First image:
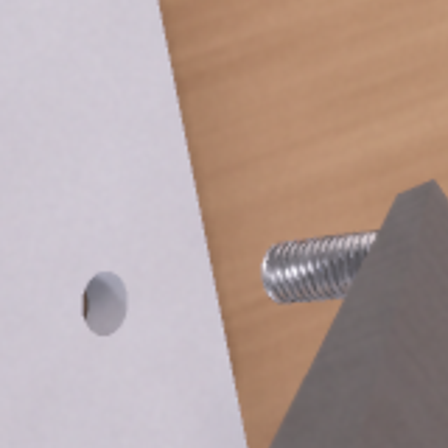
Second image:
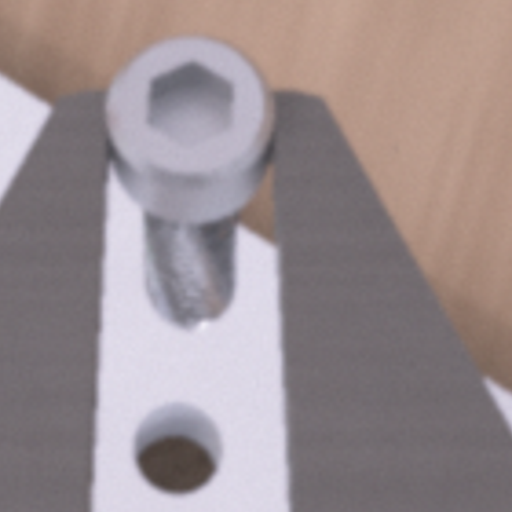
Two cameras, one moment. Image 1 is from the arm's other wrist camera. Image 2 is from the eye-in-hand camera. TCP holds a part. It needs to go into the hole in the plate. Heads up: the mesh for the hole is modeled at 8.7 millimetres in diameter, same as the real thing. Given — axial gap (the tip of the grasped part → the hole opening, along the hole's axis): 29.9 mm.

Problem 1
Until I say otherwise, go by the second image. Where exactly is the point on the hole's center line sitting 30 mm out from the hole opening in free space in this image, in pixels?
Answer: (190, 311)
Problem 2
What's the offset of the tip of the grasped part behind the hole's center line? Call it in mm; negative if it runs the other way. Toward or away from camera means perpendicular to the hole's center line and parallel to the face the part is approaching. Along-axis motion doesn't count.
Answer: 2.2
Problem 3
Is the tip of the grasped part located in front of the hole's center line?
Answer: no
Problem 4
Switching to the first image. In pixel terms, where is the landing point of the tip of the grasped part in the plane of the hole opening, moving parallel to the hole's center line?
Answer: (113, 290)
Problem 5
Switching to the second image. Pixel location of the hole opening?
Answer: (177, 448)
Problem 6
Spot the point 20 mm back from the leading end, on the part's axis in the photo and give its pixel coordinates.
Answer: (190, 181)
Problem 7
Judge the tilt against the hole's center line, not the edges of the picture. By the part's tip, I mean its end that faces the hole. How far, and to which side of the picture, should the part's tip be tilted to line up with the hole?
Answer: 2° to the left
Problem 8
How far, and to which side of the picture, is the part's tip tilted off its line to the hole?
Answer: 2° to the right
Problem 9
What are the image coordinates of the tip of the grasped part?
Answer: (190, 286)
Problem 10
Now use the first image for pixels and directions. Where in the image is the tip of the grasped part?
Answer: (280, 272)
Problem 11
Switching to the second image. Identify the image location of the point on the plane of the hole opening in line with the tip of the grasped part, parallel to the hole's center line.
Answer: (178, 424)
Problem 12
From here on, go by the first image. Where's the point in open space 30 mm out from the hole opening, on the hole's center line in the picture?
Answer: (274, 286)
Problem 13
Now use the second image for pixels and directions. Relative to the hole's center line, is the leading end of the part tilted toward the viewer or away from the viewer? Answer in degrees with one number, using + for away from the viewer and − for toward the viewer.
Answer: 2
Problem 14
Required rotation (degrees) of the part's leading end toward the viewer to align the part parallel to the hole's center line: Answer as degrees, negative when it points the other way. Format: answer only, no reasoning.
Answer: 2
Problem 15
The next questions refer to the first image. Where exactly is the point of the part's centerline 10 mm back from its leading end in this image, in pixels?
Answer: (340, 266)
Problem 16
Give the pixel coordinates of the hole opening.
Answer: (105, 303)
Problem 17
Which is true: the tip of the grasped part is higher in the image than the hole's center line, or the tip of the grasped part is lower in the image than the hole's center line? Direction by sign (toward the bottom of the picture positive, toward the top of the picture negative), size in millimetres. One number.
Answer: -1.6
